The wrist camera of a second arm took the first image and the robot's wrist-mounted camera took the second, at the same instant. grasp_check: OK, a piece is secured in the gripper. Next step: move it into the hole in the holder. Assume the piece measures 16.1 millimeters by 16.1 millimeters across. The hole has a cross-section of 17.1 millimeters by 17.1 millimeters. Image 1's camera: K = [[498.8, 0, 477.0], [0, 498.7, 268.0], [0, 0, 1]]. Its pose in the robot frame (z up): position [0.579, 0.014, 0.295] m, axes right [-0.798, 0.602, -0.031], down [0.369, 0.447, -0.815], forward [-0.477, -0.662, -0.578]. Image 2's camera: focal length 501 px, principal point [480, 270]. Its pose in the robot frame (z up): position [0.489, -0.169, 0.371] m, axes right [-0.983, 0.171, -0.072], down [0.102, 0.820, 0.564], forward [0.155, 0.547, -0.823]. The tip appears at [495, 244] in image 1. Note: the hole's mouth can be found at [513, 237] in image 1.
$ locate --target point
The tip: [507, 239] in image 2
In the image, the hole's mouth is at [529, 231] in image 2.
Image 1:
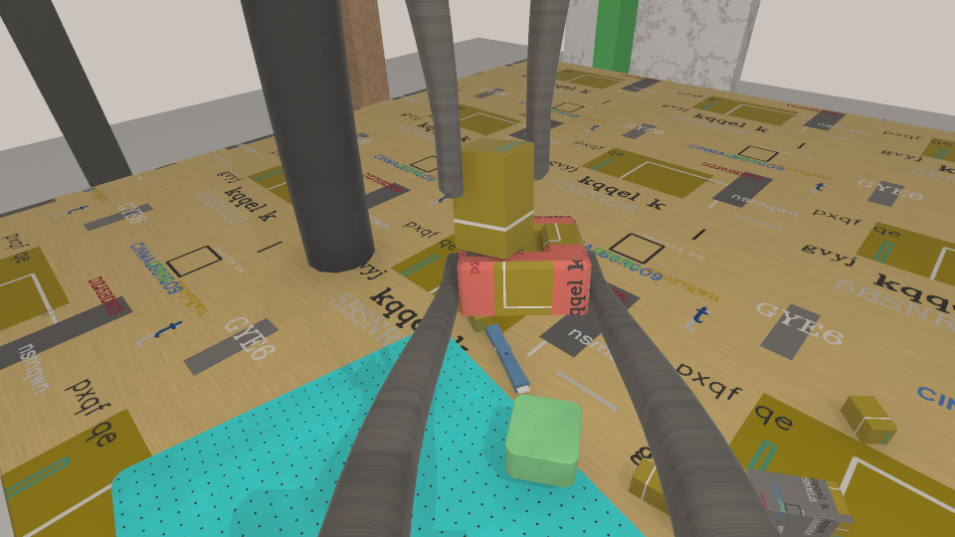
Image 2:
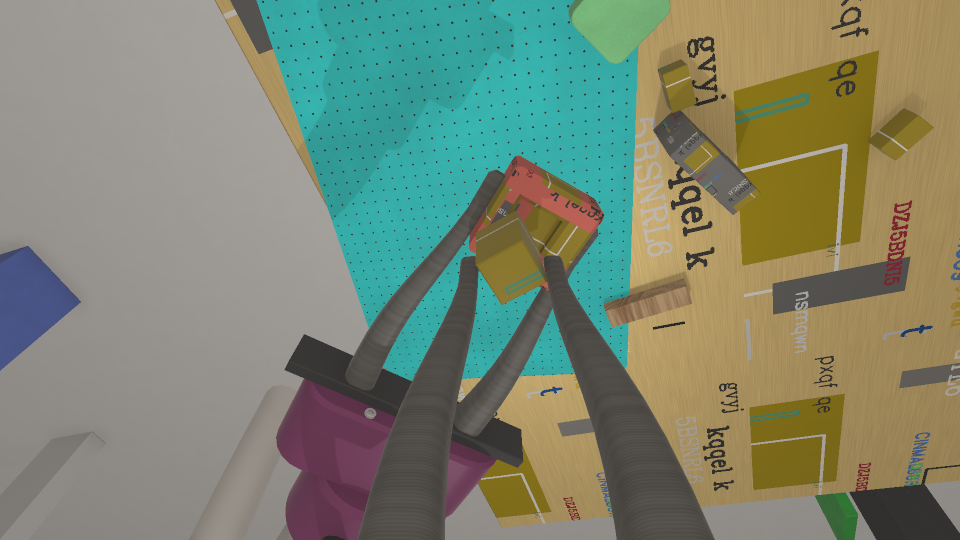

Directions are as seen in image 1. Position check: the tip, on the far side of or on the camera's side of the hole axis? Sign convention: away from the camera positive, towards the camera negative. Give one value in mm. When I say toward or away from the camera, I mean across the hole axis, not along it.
-6.1
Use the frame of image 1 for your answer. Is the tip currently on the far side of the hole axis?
no
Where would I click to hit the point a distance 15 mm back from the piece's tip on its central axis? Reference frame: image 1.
[493, 193]
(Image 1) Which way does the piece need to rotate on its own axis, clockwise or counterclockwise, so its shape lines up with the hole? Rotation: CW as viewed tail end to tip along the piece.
counterclockwise
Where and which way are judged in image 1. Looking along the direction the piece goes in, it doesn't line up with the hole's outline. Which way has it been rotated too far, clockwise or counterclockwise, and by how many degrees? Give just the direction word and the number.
clockwise 30.1
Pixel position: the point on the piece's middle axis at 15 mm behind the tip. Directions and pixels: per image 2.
[509, 256]
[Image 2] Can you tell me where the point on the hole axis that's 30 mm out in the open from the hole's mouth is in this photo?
[536, 270]
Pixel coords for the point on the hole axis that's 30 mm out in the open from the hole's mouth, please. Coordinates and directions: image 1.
[512, 134]
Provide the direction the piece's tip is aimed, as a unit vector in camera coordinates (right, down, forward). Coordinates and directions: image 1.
[0.04, 0.90, 0.43]
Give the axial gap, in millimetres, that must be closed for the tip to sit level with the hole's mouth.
0.5 mm
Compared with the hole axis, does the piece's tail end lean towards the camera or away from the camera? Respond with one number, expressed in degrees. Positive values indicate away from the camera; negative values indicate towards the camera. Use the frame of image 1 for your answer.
1.6
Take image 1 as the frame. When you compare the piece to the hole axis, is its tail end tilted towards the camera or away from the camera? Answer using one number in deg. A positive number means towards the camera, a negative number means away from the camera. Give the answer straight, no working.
-1.6
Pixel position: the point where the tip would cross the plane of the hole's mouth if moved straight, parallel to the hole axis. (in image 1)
[495, 246]
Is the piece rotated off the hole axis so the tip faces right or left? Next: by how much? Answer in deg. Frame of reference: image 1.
0.2° right
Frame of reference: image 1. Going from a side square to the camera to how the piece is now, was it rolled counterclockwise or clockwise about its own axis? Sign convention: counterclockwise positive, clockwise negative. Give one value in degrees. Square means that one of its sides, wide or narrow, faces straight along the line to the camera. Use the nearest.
-31.2
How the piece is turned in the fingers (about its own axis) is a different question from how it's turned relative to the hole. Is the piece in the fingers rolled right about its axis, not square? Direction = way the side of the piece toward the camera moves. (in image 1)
yes
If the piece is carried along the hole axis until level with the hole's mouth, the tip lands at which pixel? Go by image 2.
[507, 238]
